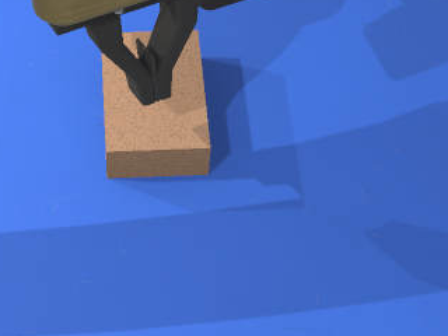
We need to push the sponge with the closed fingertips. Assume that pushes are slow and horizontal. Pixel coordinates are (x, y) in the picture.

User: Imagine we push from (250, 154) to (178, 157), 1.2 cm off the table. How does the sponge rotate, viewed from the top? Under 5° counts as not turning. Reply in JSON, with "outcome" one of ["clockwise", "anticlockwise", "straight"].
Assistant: {"outcome": "clockwise"}
